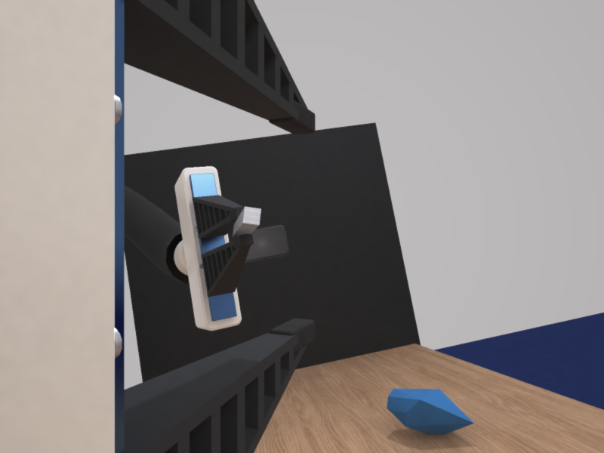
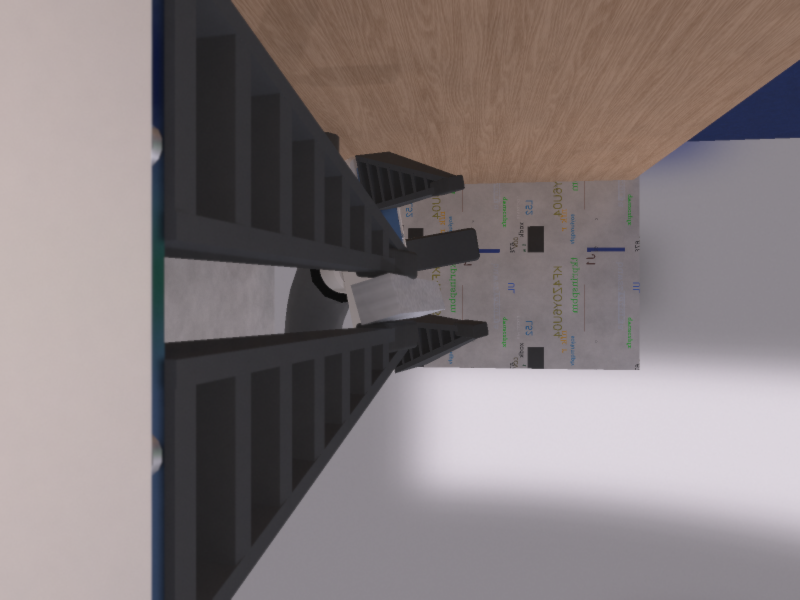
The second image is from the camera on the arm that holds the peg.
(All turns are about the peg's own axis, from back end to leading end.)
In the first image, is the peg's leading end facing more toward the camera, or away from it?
Toward

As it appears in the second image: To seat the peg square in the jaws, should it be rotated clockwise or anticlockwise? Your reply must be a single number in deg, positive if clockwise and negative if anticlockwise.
16.3

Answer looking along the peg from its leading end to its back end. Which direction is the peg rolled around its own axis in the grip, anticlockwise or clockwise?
Clockwise

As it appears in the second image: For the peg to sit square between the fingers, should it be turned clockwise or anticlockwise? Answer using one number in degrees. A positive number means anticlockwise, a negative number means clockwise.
-16.3

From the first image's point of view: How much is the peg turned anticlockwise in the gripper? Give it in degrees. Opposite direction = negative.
-16.3
